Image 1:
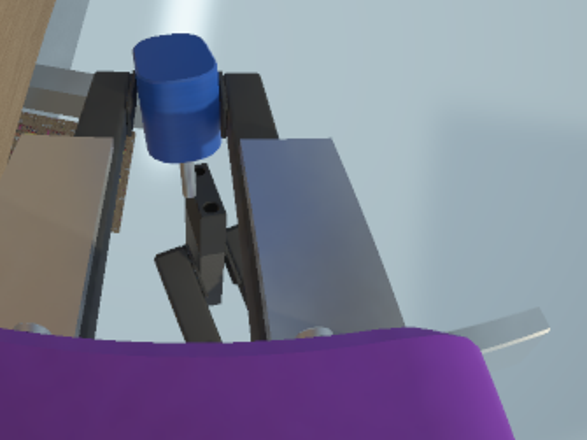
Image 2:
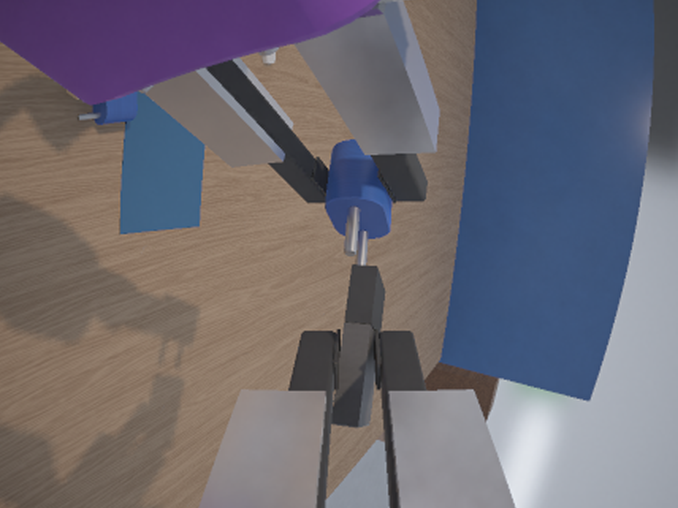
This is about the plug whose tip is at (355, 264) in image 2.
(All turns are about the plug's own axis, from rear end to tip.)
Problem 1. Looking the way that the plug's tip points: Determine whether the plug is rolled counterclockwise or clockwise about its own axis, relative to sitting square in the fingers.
Counterclockwise

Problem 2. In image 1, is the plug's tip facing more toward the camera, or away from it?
Away

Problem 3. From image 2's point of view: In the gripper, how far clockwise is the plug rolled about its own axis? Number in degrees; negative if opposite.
9

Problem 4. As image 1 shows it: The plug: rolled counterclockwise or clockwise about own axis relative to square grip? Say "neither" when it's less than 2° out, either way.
Counterclockwise
